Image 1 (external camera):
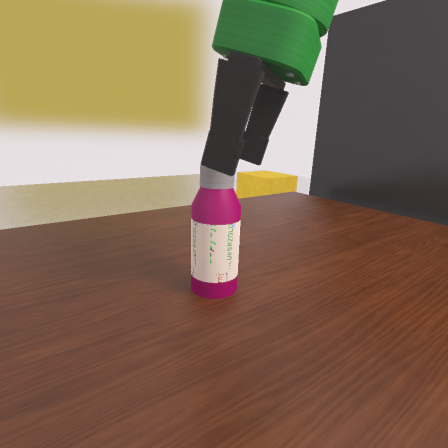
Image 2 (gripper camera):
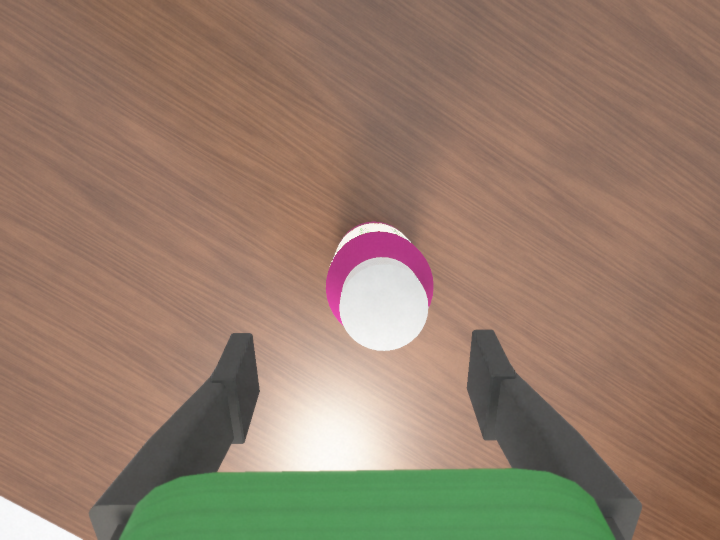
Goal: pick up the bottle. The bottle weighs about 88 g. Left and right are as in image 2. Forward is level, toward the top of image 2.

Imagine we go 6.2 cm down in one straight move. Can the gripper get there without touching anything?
Yes
